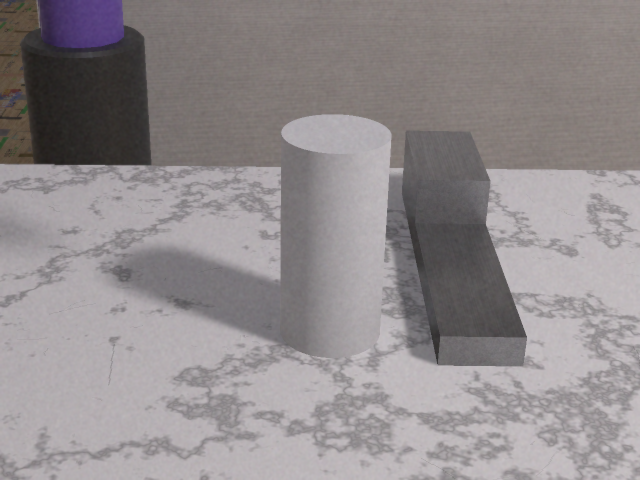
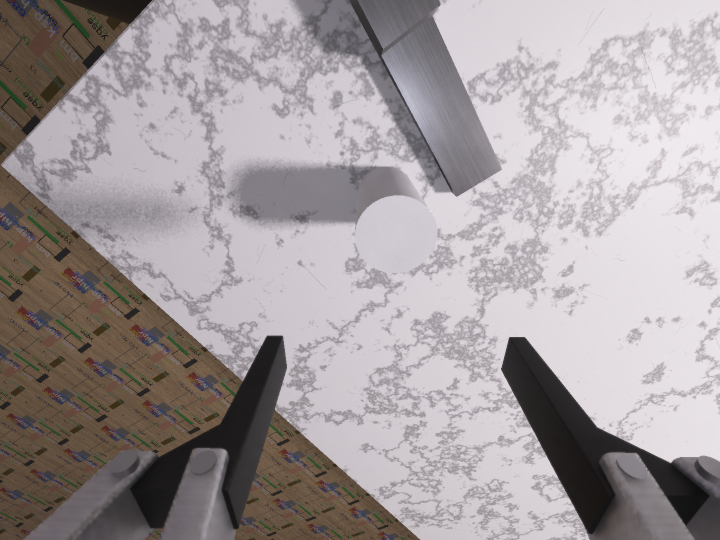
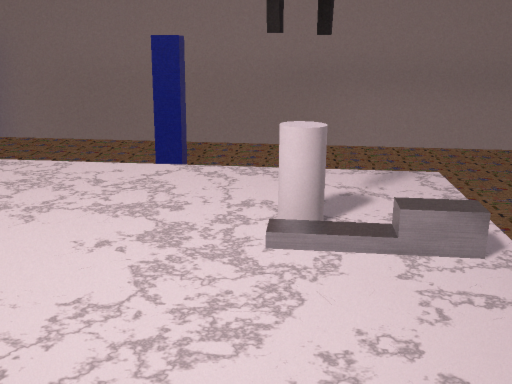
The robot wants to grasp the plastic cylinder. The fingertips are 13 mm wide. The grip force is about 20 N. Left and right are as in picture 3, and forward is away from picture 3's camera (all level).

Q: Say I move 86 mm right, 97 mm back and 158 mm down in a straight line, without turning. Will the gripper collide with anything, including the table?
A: Yes
